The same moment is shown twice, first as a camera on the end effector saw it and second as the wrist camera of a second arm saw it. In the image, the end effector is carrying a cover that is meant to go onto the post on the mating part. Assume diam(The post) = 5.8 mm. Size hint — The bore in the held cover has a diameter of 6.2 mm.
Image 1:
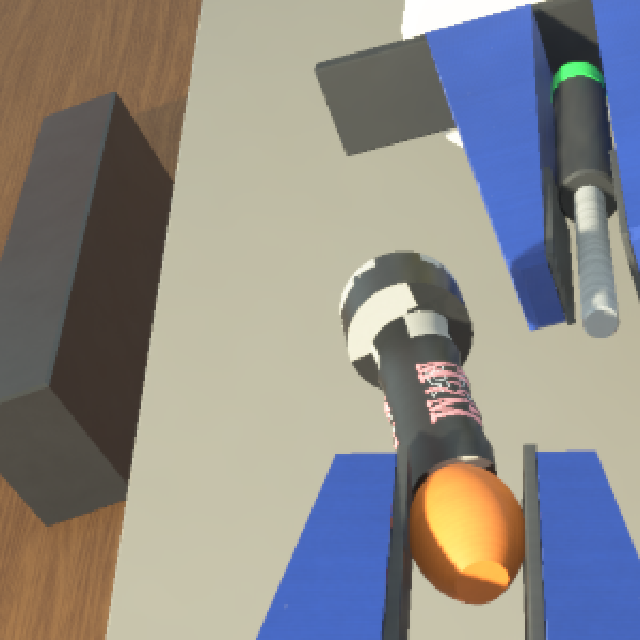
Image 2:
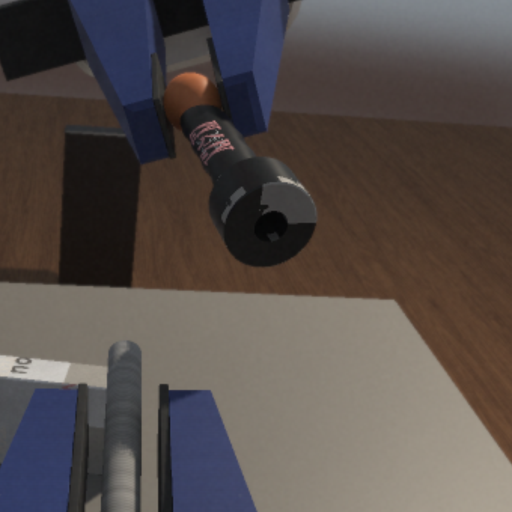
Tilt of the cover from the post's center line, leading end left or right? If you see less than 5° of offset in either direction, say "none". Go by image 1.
Left

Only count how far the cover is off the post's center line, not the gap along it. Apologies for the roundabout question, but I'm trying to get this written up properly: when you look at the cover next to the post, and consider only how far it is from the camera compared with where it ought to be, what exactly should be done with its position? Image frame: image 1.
Move it farther from the camera

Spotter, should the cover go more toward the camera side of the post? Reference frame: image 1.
No

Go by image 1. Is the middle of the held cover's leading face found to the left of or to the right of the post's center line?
Left

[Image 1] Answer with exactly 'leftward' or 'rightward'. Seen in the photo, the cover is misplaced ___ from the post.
leftward

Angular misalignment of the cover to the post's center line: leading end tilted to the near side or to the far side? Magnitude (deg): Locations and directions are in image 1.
3.1° to the far side

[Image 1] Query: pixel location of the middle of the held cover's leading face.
(401, 305)

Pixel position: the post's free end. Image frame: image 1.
(600, 323)

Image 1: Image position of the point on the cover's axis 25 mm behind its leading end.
(426, 392)

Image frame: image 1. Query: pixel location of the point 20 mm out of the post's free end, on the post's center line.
(607, 394)

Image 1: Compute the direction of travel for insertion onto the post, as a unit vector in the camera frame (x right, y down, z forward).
[-0.04, -0.50, 0.87]

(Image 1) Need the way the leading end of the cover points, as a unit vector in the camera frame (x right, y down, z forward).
[-0.24, -0.45, 0.86]

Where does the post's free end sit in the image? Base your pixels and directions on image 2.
(124, 352)

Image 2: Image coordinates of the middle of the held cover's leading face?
(271, 226)

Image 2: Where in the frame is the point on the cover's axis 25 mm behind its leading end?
(231, 164)

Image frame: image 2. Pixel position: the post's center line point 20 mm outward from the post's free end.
(126, 288)

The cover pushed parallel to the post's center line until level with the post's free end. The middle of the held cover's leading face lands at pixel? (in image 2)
(279, 265)

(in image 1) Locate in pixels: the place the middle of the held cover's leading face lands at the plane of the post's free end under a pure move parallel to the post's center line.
(407, 263)
